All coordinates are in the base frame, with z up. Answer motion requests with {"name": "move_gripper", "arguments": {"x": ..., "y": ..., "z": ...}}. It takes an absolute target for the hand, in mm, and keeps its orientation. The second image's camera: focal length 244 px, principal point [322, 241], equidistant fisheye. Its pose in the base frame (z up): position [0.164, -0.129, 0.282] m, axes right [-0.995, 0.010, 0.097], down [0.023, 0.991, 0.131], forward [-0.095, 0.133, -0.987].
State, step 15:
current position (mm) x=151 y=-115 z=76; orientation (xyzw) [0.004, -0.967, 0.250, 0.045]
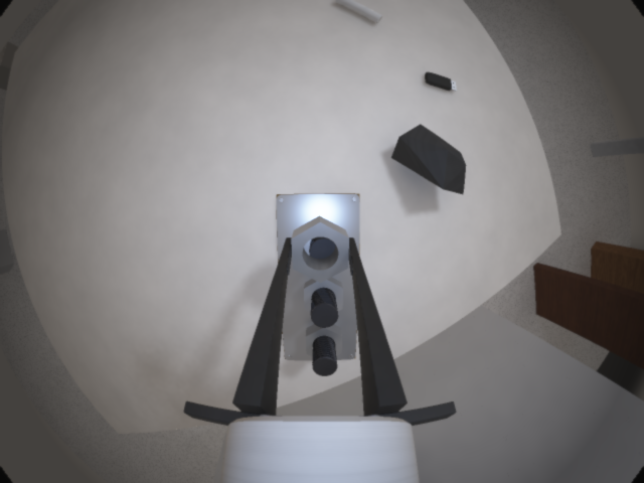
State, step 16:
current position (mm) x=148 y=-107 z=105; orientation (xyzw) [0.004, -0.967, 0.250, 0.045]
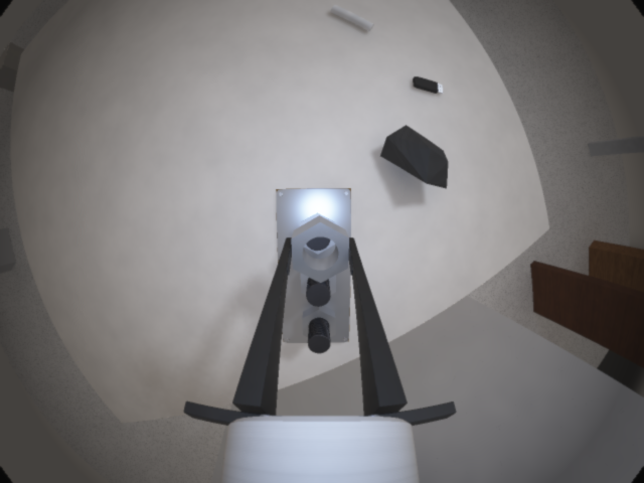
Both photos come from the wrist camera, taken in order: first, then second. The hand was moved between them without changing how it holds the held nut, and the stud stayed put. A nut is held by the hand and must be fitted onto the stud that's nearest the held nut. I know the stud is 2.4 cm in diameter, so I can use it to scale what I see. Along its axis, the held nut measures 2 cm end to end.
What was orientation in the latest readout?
[0.004, -0.967, 0.250, 0.045]
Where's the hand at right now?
x=148 y=-107 z=105
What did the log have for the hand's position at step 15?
x=151 y=-115 z=76
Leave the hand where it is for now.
{"name": "move_gripper", "arguments": {"x": 148, "y": -107, "z": 105}}
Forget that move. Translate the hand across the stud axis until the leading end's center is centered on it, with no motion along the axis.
{"name": "move_gripper", "arguments": {"x": 150, "y": -107, "z": 105}}
